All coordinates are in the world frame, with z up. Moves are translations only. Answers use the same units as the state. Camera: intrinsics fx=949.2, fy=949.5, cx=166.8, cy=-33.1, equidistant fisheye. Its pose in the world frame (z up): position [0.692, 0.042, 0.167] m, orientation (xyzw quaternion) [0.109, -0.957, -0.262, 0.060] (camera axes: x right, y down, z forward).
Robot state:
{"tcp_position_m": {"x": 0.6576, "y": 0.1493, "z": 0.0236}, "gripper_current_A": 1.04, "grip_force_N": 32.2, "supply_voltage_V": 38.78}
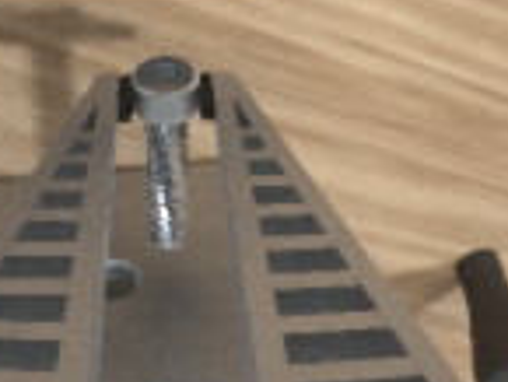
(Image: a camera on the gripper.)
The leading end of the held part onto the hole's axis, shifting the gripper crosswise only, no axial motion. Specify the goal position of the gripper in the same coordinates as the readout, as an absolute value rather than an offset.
{"x": 0.6695, "y": 0.1533, "z": 0.0287}
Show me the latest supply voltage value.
38.78 V
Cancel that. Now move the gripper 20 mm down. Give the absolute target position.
{"x": 0.6576, "y": 0.1493, "z": 0.0036}
